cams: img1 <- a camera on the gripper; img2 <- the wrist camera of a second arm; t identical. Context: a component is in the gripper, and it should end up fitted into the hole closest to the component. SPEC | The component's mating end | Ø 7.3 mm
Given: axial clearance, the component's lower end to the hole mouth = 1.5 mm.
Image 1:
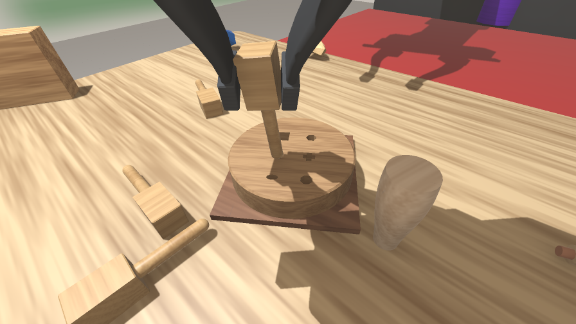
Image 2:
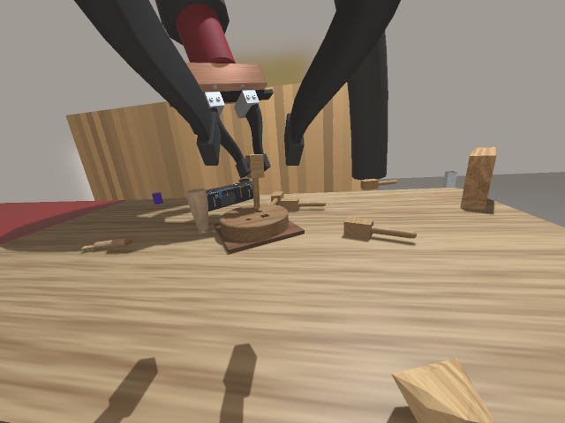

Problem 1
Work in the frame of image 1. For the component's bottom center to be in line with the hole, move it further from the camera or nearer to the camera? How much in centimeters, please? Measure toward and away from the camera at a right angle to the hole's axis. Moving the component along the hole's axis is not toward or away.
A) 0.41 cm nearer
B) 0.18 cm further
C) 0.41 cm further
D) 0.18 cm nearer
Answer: C
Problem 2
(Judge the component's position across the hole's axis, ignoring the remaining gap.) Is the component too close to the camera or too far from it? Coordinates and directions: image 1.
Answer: Too close
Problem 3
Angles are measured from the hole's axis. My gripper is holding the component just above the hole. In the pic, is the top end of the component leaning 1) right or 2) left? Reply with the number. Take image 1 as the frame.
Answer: 2
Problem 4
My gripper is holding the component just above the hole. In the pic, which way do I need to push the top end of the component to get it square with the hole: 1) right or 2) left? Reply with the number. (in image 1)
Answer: 1
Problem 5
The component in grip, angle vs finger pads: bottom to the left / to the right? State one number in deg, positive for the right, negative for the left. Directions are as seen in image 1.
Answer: 9
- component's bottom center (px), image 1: (277, 157)
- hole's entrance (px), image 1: (277, 154)
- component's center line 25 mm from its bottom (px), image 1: (270, 124)
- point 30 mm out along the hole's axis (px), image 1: (274, 113)
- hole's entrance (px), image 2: (258, 211)
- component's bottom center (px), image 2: (257, 209)
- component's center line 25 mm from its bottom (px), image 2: (256, 189)
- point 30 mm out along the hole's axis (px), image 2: (256, 187)
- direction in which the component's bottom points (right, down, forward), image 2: [0.03, 0.97, 0.23]
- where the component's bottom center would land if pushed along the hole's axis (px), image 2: (257, 210)
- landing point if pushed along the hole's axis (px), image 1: (278, 159)
